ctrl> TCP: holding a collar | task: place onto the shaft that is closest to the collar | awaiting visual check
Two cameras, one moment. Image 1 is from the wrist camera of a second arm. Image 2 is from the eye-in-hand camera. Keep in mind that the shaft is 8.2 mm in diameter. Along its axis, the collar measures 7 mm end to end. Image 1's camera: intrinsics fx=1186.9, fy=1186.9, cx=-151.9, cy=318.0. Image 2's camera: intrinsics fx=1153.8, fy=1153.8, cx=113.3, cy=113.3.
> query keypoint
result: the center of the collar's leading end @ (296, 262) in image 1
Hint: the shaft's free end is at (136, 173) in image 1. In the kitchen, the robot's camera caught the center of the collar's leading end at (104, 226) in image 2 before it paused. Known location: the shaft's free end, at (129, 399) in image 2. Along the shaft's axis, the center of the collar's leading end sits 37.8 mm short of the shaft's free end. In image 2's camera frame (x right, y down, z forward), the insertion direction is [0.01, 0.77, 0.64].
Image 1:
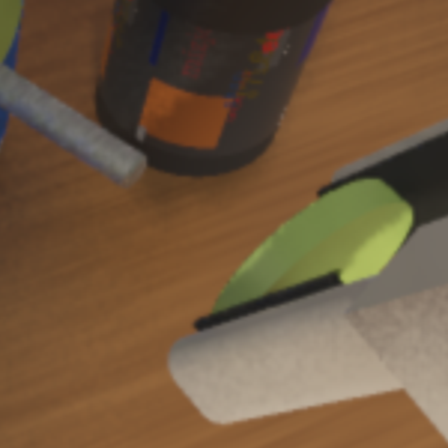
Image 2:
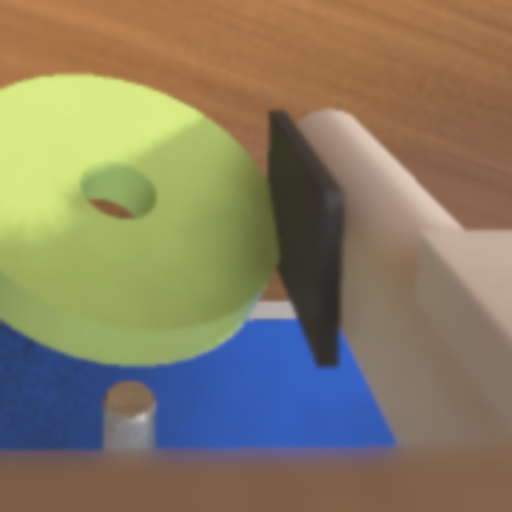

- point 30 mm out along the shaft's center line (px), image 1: (254, 250)
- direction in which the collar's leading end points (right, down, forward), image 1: [-0.51, -0.71, 0.49]
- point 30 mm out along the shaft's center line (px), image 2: (129, 266)
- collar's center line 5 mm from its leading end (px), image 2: (114, 201)
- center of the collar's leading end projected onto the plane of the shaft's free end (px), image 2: (107, 399)
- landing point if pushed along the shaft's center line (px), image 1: (146, 165)
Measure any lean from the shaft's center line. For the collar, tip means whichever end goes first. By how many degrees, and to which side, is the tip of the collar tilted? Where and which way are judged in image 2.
15° to the left
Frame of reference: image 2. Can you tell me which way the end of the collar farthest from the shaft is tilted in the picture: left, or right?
Right
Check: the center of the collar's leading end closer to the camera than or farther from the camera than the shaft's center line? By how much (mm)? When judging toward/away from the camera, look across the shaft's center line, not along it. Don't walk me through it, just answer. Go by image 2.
0 mm
